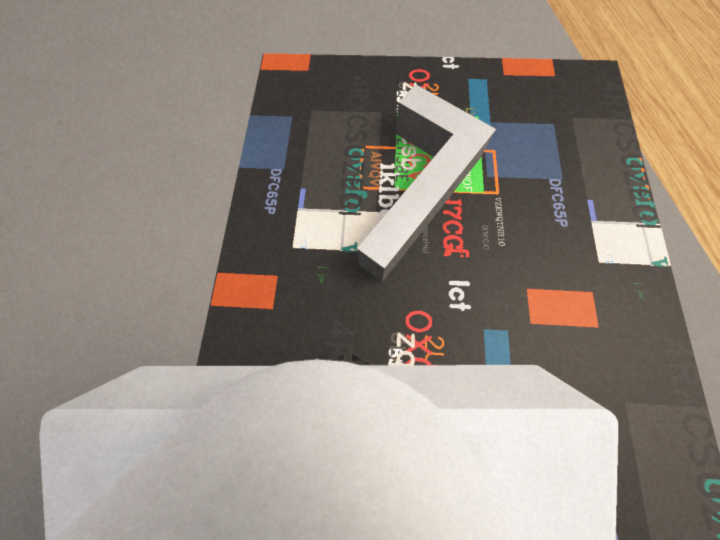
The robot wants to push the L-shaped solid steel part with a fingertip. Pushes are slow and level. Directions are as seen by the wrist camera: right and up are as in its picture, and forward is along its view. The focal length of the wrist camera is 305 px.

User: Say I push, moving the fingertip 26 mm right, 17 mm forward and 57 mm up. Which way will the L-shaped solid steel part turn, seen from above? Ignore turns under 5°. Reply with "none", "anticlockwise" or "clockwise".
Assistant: none

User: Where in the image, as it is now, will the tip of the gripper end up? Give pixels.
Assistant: (395, 252)

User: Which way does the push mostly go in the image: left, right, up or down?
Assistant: up

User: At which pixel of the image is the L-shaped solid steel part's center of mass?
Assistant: (427, 177)

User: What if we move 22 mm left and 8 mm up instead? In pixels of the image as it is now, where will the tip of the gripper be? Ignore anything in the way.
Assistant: (306, 344)

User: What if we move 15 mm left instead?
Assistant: (319, 360)

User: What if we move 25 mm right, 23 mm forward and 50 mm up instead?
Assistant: (392, 265)
